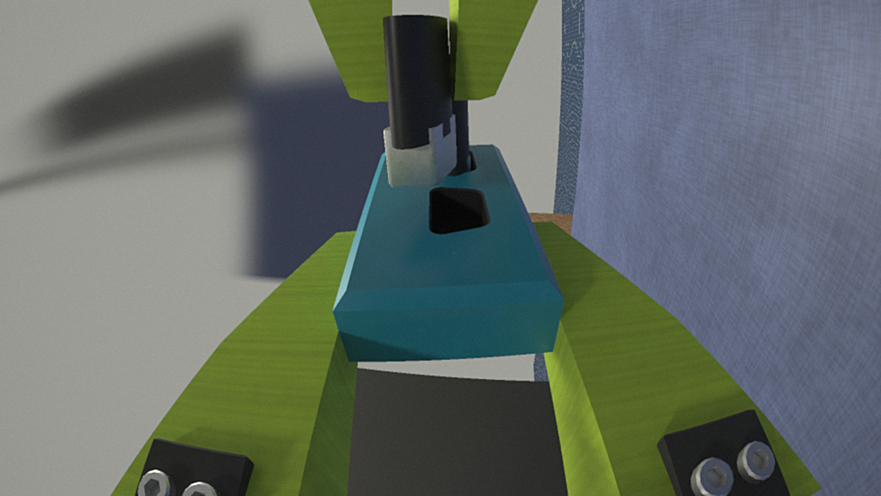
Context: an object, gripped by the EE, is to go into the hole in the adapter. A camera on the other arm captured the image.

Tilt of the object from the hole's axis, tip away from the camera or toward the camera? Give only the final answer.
Toward
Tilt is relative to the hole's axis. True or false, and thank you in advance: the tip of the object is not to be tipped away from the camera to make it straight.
False
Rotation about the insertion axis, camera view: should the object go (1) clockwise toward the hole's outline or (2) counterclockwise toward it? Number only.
2
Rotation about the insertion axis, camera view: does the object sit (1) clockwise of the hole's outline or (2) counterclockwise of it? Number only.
1
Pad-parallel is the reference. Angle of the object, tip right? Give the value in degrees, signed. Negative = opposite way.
3
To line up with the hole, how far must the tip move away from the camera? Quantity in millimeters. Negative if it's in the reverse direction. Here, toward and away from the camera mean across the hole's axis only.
0.4
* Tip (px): [426, 173]
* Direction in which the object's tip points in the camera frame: [0.05, 0.87, 0.49]
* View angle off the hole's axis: 62 deg
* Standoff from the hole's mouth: 8.7 mm
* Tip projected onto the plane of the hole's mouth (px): [429, 209]
